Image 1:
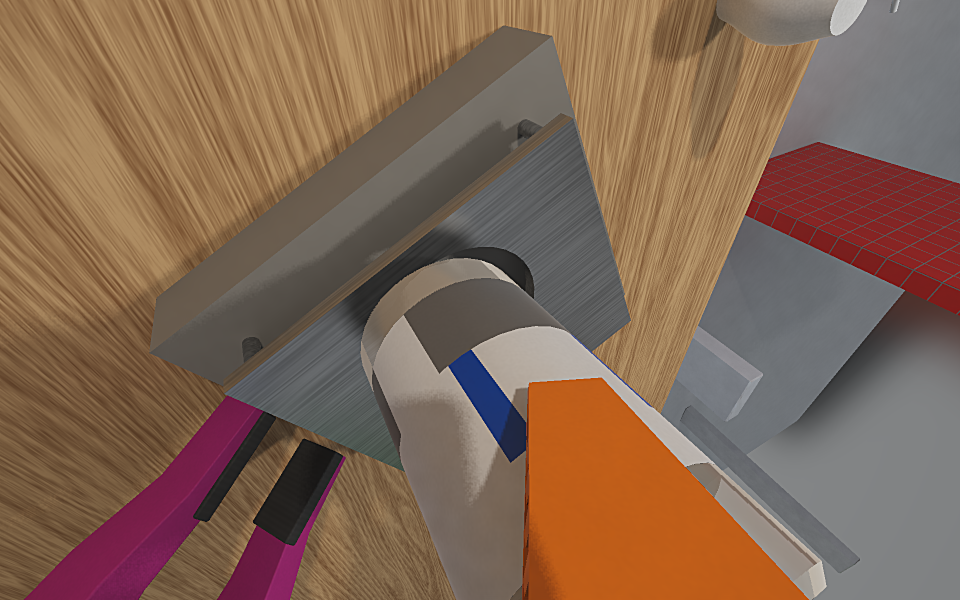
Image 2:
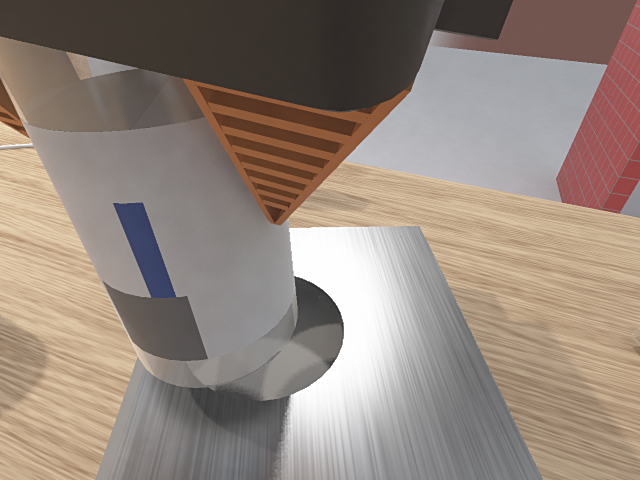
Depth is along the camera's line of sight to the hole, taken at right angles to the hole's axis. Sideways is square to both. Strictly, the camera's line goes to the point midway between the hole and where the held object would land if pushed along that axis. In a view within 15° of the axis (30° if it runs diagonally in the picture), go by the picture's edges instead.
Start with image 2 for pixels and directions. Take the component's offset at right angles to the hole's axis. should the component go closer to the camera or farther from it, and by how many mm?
farther from the camera, 3.8 mm
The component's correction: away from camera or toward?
Away from the camera.
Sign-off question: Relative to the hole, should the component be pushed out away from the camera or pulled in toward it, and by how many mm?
Out away from the camera, 3.8 mm
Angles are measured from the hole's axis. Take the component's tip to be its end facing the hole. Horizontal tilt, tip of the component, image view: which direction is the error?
Right
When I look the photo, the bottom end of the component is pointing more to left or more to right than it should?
right
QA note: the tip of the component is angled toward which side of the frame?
Right
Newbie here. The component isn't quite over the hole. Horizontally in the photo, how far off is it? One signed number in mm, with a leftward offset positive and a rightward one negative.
+14.0 mm
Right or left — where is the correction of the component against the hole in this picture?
Right
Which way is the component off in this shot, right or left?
It's off to the left.
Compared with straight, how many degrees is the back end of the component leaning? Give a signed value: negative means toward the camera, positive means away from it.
+2.6°
